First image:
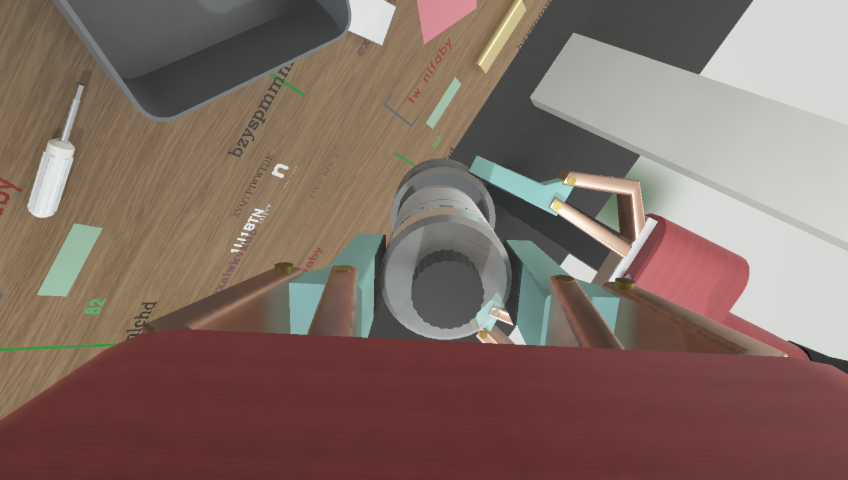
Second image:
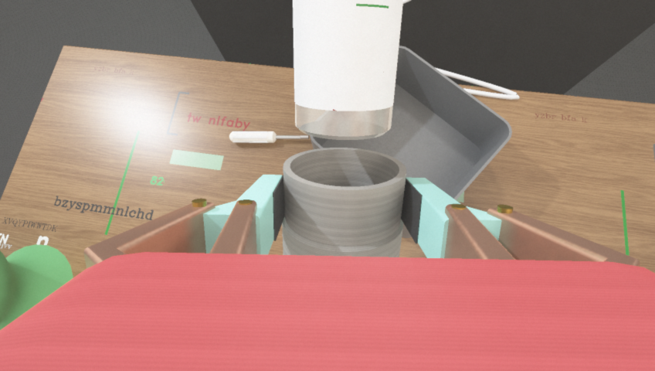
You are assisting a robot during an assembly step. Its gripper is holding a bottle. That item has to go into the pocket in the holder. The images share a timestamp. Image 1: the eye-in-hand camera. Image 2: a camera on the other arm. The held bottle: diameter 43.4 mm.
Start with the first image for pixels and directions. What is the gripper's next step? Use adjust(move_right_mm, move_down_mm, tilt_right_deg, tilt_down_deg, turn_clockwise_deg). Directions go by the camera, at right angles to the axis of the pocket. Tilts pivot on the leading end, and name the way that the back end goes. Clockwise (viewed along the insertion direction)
adjust(2.7, -0.2, 0, 0, 0)
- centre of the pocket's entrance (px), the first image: (443, 219)
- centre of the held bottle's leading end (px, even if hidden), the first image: (438, 227)
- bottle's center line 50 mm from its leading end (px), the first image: (442, 255)
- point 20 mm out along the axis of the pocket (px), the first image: (444, 227)
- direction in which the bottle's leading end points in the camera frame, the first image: [0.01, -0.23, 0.97]
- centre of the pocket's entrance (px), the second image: (344, 165)
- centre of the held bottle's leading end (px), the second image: (342, 128)
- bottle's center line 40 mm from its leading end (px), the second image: (346, 33)
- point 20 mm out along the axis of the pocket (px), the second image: (346, 123)
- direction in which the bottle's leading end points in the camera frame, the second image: [-0.02, 0.92, 0.38]
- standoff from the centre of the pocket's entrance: 17.0 mm
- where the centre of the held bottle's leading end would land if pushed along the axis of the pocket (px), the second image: (341, 163)
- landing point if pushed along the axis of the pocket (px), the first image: (438, 220)
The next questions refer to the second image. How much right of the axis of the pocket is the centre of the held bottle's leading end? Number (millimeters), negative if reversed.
-1.5
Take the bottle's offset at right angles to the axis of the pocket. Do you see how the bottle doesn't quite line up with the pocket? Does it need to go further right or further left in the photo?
It needs to go further right.
